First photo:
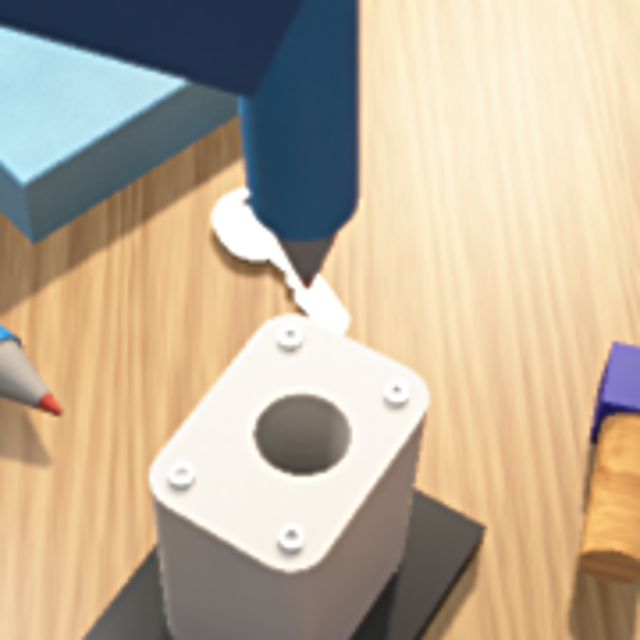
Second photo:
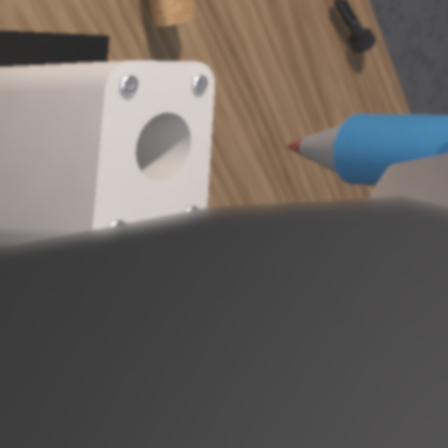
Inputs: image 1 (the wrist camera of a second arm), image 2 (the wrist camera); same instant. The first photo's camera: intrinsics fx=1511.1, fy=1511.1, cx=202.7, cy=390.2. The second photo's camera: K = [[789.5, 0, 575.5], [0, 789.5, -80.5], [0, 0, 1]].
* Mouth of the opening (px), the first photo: [302, 434]
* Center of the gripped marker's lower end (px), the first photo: [307, 287]
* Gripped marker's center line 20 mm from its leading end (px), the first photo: [303, 191]
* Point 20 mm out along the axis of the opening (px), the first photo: [305, 363]
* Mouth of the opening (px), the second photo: [164, 146]
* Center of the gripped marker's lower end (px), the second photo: [290, 146]
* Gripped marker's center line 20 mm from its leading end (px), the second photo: [361, 148]
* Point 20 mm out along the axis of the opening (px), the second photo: [227, 146]
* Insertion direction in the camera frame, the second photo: [-0.93, 0.10, 0.36]
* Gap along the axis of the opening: 38.5 mm
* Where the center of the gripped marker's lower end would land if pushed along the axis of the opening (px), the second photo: [163, 146]
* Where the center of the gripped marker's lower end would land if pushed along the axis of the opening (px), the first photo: [301, 433]
